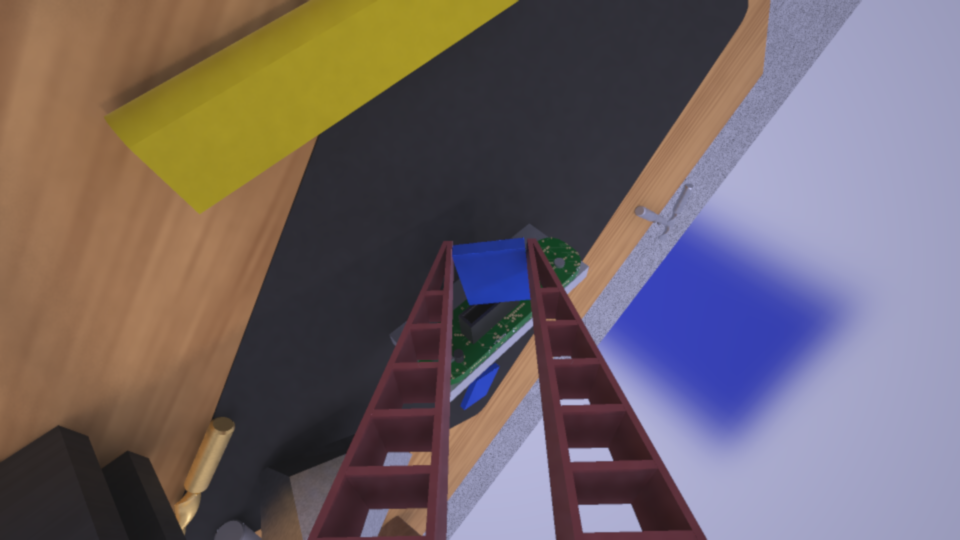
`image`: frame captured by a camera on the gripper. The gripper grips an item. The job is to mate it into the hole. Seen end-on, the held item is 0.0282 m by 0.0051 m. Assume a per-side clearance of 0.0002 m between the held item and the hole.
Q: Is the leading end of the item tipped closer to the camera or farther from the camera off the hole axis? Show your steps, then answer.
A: If it were straight, the item would be seen about 31° from end-on
It's seen about 30° from end-on
Its tail end leans 31 - 30 = 1° closer to the camera, so its leading end points farther from the camera
So: Farther
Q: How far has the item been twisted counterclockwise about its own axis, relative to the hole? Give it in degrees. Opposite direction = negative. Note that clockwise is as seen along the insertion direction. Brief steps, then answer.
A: Across its leading end, its midline runs from x=469, y=300 to x=530, y=294
Matched to the hole, that would run from x=477, y=318 to x=520, y=277
So it's rolled about 42° clockwise
So: -42
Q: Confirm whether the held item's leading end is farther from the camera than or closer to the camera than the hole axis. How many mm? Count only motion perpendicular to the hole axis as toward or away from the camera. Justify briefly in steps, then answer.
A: Leading end at x=499, y=297, hole at x=489, y=300
Gap along the axis ≈ 1.7 mm
Pushed straight in, it lands at x=499, y=299
Its miss has a component of 0.6 px farther from the camera
Scale that way ≈ 1.86 px/mm
Offset = 0.6 / 1.86 = 0.3 mm
So: 0.3 mm farther
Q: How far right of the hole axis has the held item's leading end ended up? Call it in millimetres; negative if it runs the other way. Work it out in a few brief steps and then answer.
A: Leading end at x=499, y=297, hole at x=489, y=300
Gap along the axis ≈ 1.7 mm
Pushed straight in, it lands at x=499, y=299
Its miss has a component of 9.7 px right
Scale that way ≈ 2.17 px/mm
Offset = 9.7 / 2.17 = 4.5 mm
So: 4.5
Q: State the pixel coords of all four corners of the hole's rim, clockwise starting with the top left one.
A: x=463, y=315, x=507, y=278, x=515, y=285, x=471, y=323
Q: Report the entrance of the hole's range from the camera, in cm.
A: 20.2 cm
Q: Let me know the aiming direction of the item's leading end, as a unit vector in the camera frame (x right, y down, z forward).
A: [0.15, 0.54, 0.83]
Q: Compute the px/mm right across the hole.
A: 2.2
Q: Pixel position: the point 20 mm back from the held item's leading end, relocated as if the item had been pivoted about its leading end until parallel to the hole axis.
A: x=499, y=272
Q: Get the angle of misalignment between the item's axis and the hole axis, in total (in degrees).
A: 6
